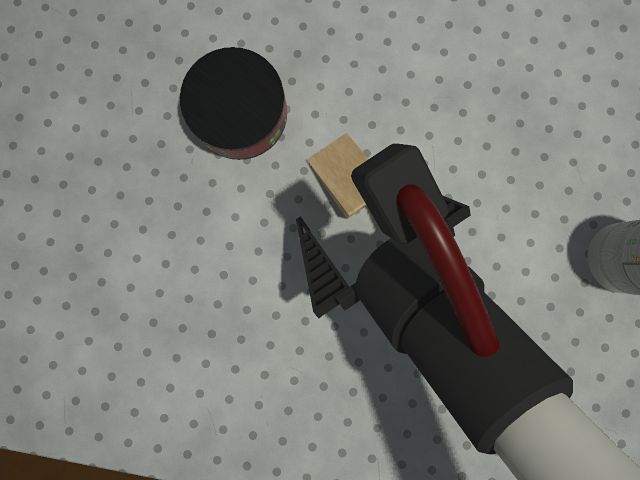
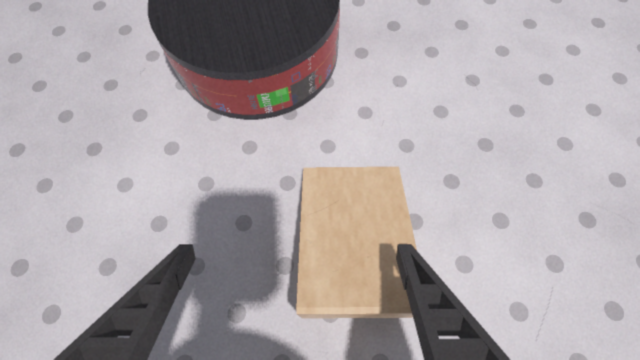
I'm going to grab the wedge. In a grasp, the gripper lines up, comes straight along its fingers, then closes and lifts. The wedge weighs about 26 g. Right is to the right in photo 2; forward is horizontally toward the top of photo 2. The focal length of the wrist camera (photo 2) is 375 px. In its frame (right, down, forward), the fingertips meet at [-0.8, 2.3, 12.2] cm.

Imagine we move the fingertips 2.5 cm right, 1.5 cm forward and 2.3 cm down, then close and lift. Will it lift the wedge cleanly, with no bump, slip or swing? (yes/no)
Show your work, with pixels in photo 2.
Open fingertips: [280, 226] and [446, 225]
Their height above the table: 1.1 cm
Way in: clear.
The fingers overlap it by 2.3 cm from their tips.
Width at the pads: 4.2 cm
Once gripped, the pads press on it head-on.
Weight: about 26 g
Center of mass: [355, 253]
The pads can hold that.
Answer: yes

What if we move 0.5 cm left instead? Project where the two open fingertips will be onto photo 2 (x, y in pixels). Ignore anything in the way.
[180, 251] and [382, 251]

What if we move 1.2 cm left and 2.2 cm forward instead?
[167, 190] and [355, 189]

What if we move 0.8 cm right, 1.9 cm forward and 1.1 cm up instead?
[214, 184] and [422, 183]
